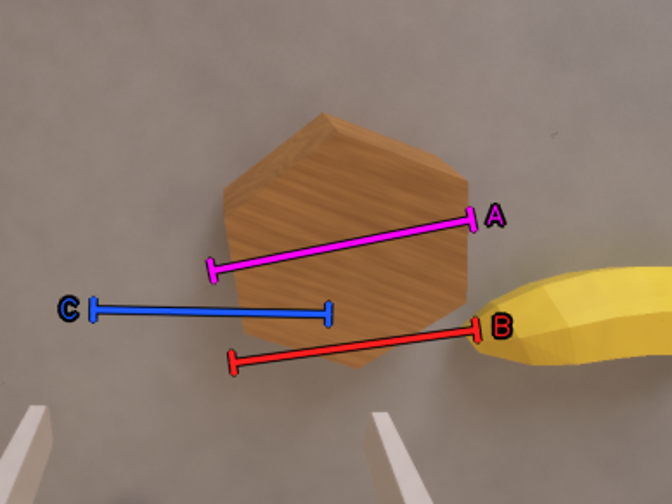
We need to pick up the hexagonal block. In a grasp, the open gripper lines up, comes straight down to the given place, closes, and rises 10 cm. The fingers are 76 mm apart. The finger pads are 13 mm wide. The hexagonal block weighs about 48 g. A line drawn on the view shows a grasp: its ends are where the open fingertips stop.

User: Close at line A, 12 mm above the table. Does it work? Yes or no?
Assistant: Yes
